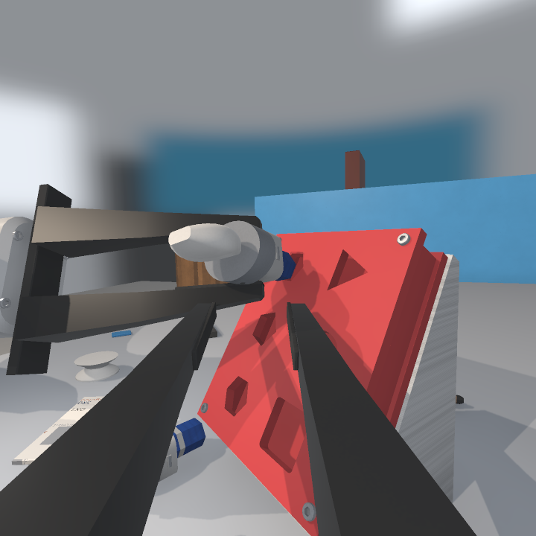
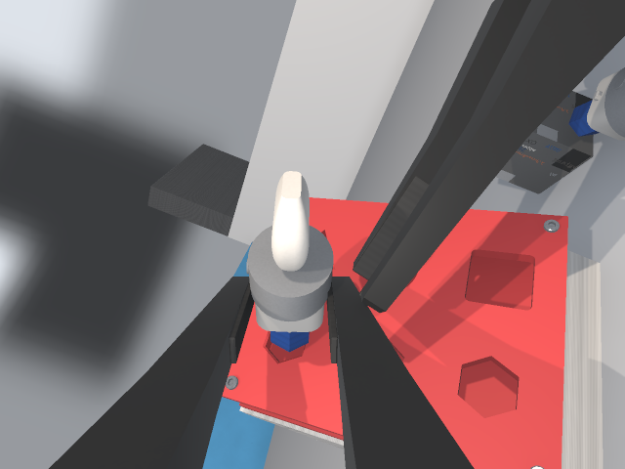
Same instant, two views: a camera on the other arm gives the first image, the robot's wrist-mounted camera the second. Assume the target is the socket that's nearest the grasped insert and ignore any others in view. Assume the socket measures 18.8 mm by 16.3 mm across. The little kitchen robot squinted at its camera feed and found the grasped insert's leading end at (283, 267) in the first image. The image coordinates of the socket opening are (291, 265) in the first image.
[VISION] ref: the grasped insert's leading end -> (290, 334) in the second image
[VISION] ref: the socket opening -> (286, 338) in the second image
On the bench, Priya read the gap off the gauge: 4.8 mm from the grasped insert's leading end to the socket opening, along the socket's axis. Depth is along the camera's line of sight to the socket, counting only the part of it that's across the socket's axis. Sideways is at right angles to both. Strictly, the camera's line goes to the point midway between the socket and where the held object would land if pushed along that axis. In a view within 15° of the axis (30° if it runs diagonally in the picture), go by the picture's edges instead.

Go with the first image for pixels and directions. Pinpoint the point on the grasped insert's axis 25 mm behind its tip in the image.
(256, 258)

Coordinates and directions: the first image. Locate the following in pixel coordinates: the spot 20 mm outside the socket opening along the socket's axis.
(265, 248)

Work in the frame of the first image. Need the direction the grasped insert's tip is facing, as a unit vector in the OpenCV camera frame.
[0.58, 0.16, 0.80]

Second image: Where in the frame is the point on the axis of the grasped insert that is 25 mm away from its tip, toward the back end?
(290, 293)

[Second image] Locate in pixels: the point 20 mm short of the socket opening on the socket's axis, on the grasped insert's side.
(266, 319)

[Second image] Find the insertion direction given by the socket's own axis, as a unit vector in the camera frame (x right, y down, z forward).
[0.30, 0.54, 0.78]

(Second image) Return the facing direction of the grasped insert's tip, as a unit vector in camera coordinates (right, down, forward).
[-0.04, 0.73, 0.68]

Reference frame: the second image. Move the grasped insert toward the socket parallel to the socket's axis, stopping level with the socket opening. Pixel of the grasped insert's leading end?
(294, 338)

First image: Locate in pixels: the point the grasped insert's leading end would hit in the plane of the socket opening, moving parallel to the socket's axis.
(289, 271)

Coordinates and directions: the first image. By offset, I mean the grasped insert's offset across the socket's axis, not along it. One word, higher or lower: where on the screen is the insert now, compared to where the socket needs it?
lower

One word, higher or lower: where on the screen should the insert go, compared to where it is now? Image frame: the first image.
higher

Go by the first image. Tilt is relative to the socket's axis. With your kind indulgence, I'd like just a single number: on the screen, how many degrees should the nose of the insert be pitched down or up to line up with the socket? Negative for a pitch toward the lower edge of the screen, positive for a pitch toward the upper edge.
-9°

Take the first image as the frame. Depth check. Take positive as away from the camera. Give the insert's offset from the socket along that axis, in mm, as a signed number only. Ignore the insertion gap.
-1.7

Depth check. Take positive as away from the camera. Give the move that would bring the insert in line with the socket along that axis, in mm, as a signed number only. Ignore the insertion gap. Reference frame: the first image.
+1.7

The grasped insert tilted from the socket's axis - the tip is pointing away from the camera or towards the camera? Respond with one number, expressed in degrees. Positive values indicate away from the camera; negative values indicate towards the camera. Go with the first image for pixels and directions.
22

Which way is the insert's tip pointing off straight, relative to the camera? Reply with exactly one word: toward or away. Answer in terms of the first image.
away

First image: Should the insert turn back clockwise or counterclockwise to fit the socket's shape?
clockwise

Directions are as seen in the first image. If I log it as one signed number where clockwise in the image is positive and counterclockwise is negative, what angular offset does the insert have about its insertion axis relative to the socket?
-20°
